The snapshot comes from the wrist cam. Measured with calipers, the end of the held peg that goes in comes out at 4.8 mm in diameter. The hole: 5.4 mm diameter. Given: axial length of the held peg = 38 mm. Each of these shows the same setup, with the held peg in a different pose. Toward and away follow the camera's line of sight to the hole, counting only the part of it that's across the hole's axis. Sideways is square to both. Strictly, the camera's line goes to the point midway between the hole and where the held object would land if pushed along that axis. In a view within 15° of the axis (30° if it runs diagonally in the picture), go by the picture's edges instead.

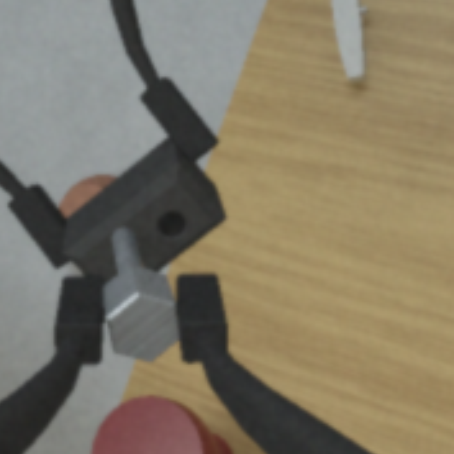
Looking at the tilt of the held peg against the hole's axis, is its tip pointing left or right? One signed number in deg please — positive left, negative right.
4
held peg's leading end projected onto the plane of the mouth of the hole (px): x=123, y=236
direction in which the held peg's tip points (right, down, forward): [-0.12, -0.33, 0.94]

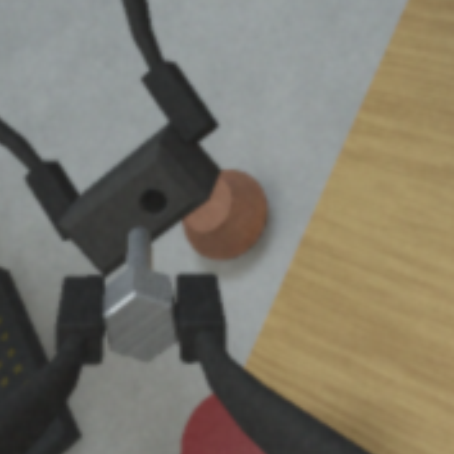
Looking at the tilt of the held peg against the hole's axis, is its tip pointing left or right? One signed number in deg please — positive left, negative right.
11
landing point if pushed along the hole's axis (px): x=148, y=222
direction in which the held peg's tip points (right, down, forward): [-0.02, -0.33, 0.94]

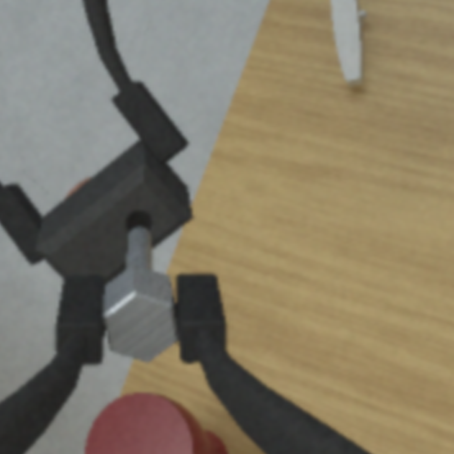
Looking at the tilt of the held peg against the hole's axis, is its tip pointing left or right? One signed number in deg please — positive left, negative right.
0
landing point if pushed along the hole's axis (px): x=139, y=224
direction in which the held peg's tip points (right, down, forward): [-0.02, -0.33, 0.94]
